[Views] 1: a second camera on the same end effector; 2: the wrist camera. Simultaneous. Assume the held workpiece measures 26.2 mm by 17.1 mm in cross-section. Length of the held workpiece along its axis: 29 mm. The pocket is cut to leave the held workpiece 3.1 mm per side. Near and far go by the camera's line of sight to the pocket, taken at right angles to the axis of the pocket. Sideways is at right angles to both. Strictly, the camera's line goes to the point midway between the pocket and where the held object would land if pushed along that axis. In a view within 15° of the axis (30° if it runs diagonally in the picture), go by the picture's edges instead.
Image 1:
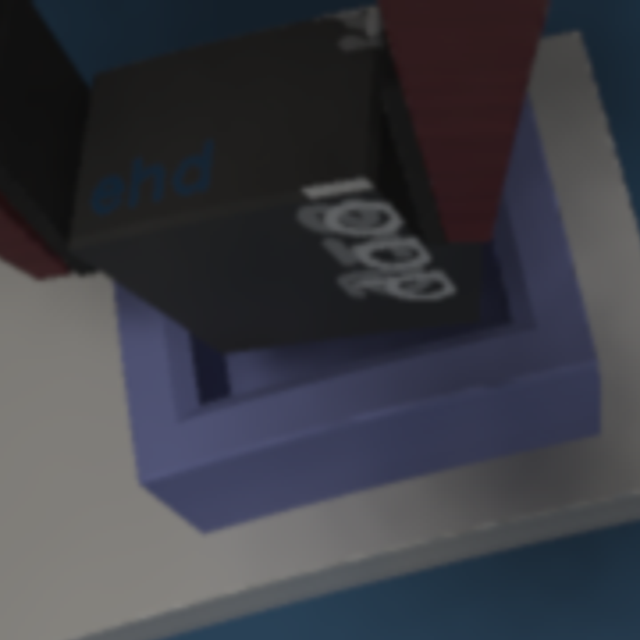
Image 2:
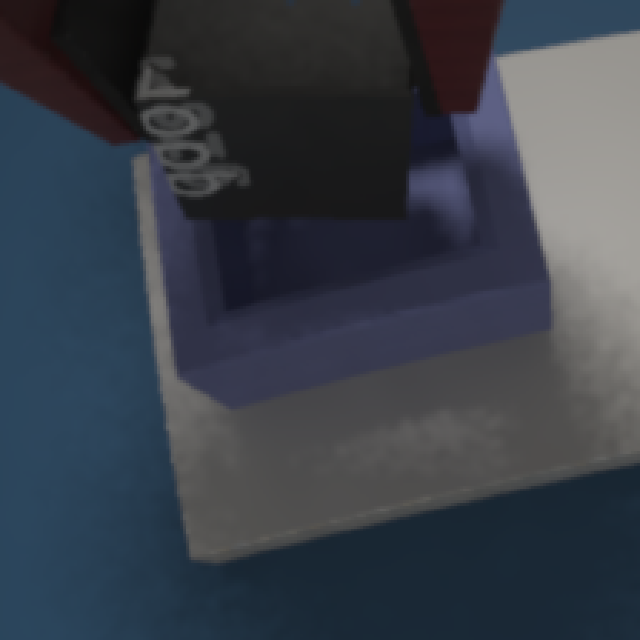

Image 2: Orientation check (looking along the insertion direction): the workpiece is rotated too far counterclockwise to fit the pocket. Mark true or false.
False
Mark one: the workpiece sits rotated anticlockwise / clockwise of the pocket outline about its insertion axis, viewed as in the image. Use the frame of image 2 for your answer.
clockwise
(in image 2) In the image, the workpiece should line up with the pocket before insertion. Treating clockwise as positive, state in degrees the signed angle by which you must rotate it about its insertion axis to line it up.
-12.9°
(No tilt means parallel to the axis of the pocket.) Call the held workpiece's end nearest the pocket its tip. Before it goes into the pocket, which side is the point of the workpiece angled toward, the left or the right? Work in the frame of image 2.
It's angled toward the left.
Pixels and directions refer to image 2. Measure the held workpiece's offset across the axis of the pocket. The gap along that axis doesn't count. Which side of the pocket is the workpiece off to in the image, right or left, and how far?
Left, 1.4 mm
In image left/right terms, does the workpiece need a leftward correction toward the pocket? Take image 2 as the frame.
No
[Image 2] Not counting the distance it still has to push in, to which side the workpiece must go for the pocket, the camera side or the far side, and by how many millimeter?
To the camera side, 3.8 mm.
